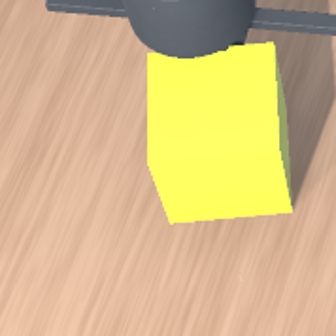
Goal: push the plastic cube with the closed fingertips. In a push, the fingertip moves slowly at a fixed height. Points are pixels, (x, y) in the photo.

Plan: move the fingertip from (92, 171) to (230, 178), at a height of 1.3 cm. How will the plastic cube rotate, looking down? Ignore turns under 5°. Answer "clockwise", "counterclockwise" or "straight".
counterclockwise
